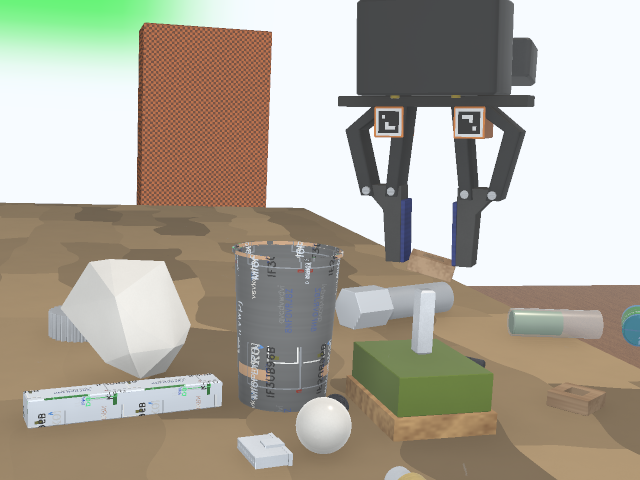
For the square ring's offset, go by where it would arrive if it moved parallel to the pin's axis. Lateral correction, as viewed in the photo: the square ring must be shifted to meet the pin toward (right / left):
Left
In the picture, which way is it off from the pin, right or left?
right
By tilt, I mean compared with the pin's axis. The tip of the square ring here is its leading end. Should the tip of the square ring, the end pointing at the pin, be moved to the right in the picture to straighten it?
Yes
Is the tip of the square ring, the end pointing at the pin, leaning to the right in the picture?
No
